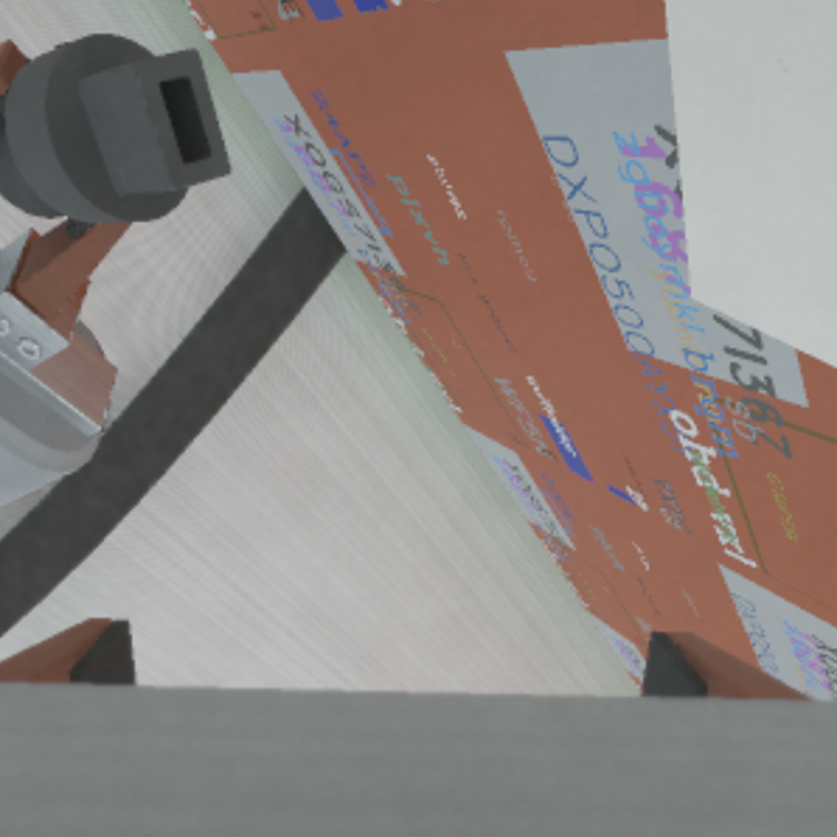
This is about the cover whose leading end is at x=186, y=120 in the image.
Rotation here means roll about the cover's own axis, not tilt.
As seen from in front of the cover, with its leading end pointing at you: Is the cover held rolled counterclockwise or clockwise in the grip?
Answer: clockwise
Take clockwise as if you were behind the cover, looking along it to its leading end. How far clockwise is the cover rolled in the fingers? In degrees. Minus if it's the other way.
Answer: -30
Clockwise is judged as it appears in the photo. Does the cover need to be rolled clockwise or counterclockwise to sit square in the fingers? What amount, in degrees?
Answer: counterclockwise, 30°
